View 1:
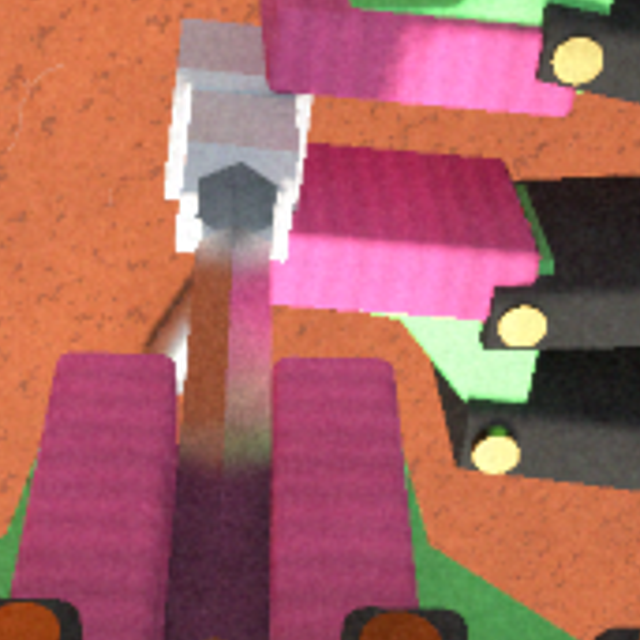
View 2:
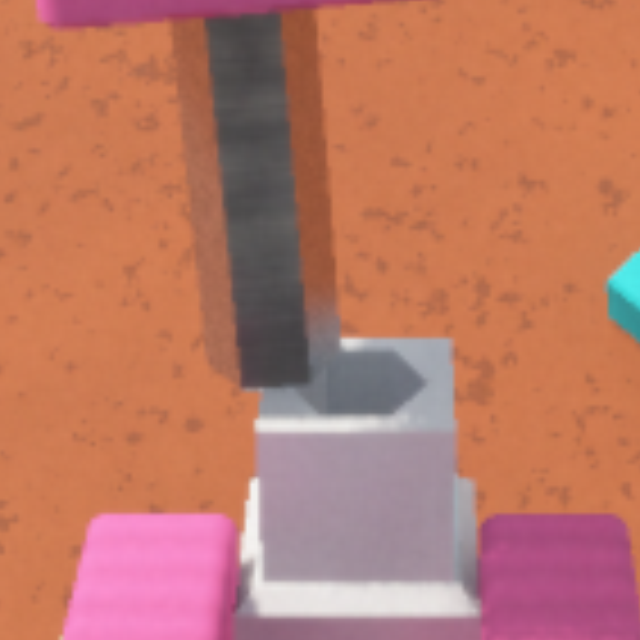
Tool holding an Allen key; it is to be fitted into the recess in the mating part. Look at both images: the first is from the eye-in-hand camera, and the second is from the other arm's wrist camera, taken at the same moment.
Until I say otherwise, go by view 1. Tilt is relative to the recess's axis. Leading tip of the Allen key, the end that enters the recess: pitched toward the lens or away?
Toward the lens
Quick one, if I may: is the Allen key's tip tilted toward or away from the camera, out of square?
Toward
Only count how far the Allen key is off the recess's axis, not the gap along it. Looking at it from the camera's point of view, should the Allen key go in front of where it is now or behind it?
front
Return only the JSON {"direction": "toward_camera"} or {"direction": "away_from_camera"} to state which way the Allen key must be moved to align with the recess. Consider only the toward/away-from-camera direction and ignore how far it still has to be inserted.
{"direction": "toward_camera"}
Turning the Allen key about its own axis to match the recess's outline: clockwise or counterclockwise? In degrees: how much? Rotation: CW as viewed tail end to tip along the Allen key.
clockwise, 6°
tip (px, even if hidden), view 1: [234, 257]
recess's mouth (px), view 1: [236, 201]
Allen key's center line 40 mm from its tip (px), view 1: [218, 619]
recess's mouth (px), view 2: [357, 382]
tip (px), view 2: [274, 362]
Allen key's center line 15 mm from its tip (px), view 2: [252, 123]
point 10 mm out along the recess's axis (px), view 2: [356, 228]
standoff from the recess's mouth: 1.5 mm
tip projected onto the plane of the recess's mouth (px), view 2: [275, 385]
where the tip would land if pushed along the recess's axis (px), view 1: [234, 248]
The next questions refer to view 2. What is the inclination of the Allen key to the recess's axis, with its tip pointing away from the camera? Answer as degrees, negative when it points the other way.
-1
